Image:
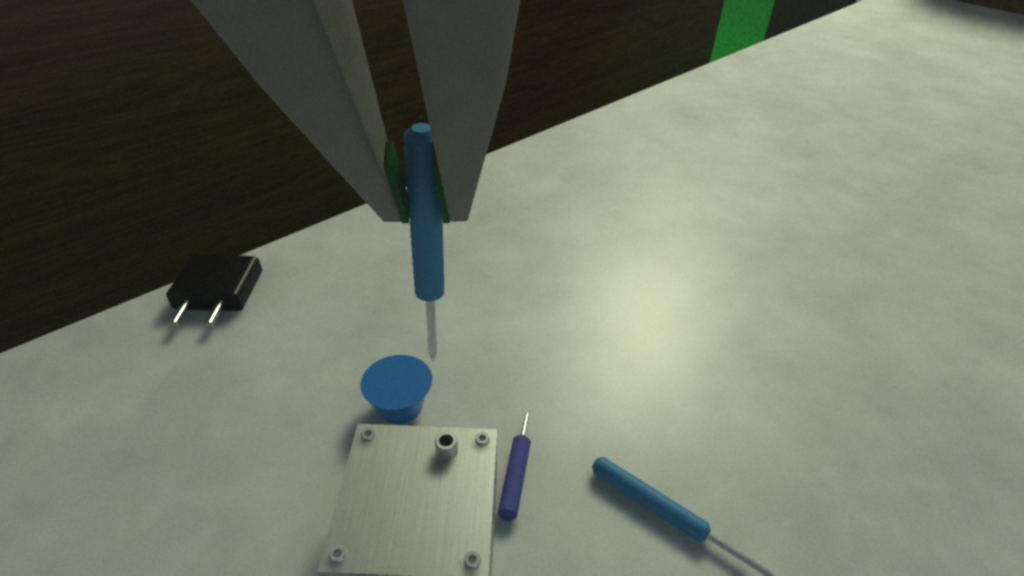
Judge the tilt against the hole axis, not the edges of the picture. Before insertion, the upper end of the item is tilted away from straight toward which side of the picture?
Right

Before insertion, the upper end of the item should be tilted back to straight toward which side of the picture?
Left

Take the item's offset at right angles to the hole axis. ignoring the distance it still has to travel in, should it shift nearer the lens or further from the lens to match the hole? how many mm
nearer the lens, 1 mm

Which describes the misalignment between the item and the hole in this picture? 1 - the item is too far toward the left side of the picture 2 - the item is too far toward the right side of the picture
1

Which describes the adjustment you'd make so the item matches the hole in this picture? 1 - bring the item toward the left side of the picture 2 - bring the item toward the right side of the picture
2

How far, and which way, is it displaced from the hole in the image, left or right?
2 mm left
